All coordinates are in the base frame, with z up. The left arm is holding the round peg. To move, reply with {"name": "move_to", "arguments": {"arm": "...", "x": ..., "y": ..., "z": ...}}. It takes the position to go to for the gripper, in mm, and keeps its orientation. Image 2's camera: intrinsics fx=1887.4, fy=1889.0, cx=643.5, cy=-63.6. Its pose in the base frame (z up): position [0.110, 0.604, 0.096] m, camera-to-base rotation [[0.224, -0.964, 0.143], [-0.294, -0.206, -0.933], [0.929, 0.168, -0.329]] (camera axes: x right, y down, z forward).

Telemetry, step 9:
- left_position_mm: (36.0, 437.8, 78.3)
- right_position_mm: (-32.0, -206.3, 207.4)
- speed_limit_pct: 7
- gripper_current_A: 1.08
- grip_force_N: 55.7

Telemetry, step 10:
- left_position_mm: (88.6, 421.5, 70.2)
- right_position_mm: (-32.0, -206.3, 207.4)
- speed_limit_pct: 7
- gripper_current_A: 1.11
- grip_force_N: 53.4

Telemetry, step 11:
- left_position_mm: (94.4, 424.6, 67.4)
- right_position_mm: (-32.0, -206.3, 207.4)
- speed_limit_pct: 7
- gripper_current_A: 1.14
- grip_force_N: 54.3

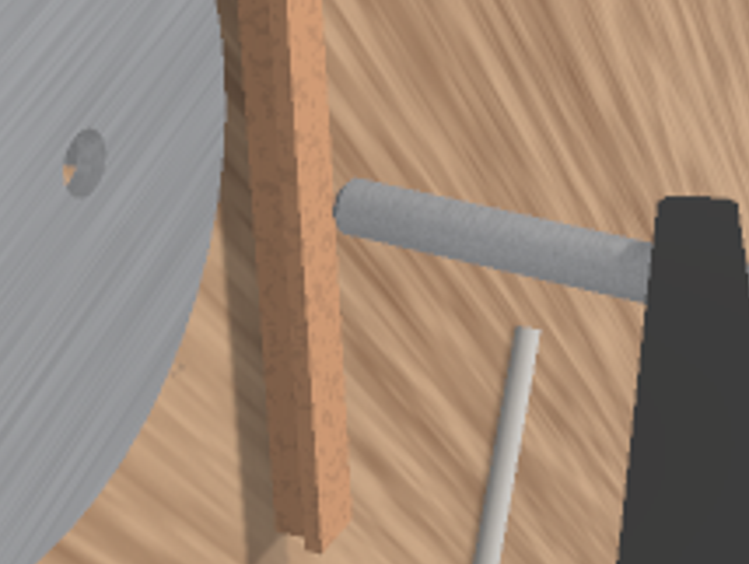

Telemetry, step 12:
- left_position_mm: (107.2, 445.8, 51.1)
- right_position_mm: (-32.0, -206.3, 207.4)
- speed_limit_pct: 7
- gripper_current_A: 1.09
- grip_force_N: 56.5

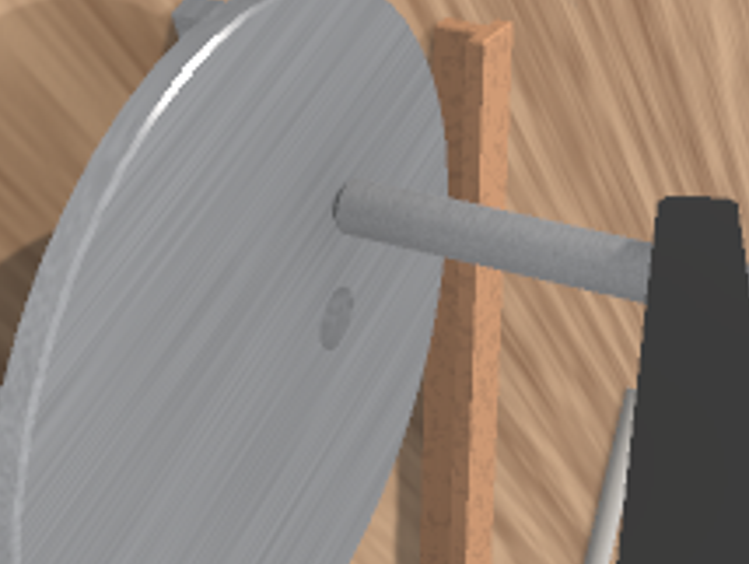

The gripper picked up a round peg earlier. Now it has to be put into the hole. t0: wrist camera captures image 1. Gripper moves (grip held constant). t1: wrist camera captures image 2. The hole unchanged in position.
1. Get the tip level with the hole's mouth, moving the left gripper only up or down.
{"name": "move_to", "arguments": {"arm": "left", "x": 107.2, "y": 445.8, "z": 50.9}}
